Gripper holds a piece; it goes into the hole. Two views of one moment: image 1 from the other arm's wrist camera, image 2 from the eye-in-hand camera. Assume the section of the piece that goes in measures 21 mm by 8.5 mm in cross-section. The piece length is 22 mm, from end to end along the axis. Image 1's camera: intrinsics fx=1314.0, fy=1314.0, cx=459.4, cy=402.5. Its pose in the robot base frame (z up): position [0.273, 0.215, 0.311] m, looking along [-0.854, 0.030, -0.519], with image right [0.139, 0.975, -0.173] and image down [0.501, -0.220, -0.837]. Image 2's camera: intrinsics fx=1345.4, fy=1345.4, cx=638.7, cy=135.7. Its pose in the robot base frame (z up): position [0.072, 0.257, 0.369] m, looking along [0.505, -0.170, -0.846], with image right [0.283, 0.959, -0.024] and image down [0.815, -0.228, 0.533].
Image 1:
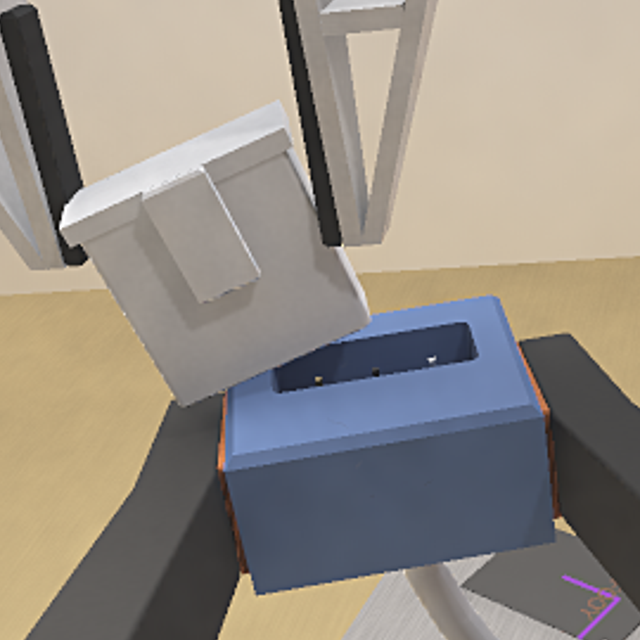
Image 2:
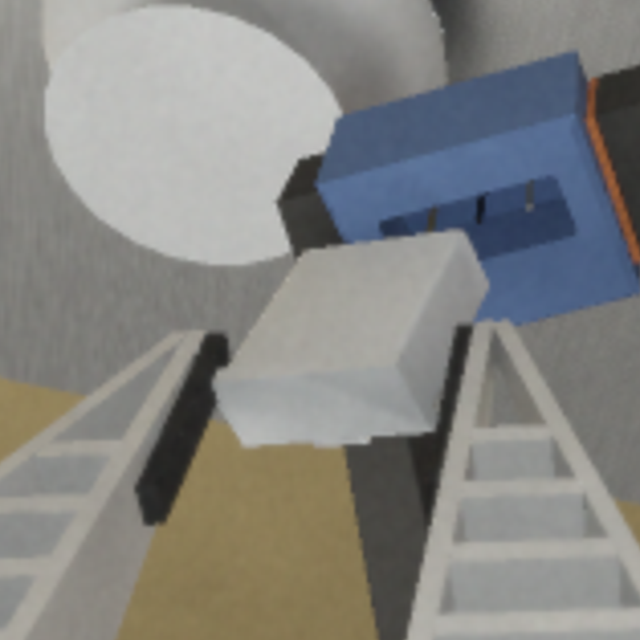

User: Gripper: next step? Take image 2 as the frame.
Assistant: Tilt the piece's tail end 14 deg to the right and 7 deg toward the viewer, pivoting on its leading end. Move the piece 8.4 mm to the right and 5.0 mm toward the viewer. Then guide it straight in.
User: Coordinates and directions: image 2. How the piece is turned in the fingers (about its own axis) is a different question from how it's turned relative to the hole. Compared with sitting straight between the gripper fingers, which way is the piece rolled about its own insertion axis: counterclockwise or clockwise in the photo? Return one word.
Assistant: counterclockwise
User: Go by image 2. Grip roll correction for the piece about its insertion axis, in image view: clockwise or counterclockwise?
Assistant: clockwise
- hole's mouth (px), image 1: (373, 356)
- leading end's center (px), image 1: (274, 349)
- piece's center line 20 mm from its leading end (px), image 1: (181, 179)
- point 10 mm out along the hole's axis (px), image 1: (358, 269)
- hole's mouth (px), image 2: (478, 228)
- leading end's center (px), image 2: (396, 268)
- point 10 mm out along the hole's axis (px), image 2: (472, 282)
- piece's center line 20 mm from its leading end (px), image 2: (323, 394)
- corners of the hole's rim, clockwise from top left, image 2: (376, 221), (555, 173), (579, 234), (404, 280)
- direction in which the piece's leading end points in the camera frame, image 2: [0.22, -0.56, 0.80]
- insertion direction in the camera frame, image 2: [-0.04, -0.52, 0.85]
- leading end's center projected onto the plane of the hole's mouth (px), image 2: (399, 252)
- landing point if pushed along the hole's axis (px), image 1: (280, 374)
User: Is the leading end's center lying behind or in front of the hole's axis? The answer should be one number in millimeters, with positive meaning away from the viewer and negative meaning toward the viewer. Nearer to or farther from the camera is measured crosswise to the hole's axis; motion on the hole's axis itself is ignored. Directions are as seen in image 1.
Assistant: -0.1
